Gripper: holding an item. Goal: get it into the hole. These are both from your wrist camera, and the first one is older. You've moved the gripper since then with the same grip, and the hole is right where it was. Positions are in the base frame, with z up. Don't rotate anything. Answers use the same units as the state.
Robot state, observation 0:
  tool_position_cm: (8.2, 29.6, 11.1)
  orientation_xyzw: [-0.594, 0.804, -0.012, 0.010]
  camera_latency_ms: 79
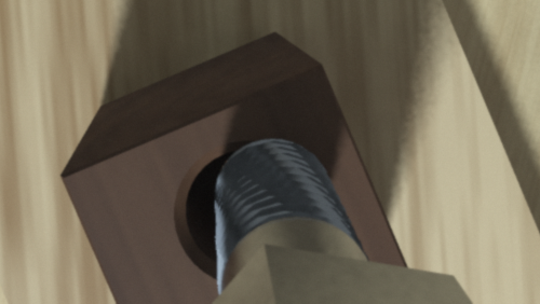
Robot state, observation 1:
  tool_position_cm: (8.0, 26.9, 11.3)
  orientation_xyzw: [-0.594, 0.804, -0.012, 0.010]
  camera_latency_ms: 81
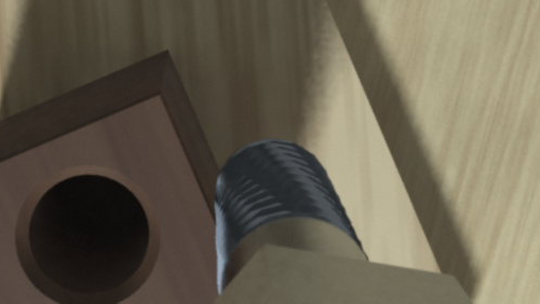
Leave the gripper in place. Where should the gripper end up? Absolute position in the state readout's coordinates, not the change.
(8.0, 26.9, 11.3)
